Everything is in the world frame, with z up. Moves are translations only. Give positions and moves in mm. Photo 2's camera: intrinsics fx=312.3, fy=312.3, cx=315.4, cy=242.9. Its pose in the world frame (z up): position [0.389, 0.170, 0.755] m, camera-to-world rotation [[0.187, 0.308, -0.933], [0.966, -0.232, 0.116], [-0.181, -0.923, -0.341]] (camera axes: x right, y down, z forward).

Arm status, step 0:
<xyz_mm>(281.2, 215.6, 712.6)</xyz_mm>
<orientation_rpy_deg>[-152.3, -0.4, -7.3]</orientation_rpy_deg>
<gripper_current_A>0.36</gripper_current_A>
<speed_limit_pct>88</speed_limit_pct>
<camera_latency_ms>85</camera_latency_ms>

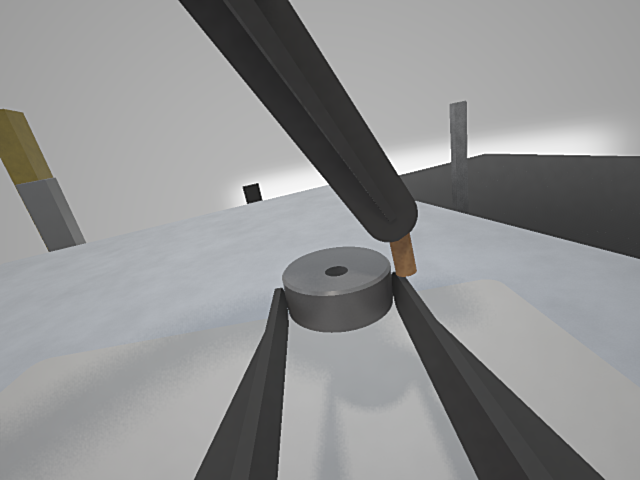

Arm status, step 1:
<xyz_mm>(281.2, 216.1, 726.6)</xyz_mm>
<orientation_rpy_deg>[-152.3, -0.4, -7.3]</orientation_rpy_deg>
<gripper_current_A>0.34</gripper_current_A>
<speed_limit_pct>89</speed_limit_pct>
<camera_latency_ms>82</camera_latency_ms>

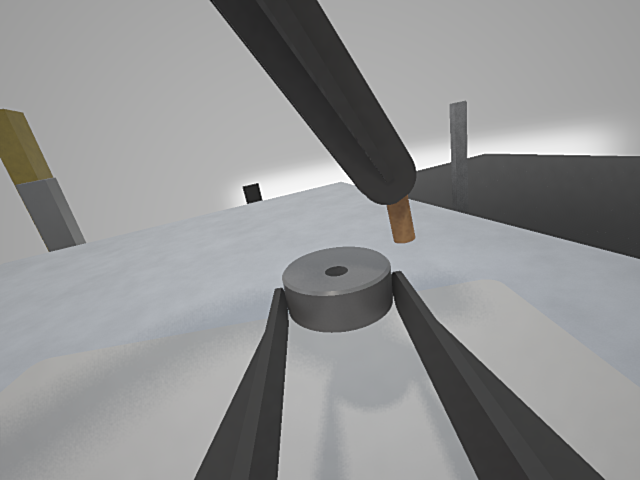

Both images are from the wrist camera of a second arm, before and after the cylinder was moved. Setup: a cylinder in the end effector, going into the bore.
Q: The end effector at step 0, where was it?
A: (281.2, 215.6, 712.6)
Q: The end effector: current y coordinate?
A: 216.1
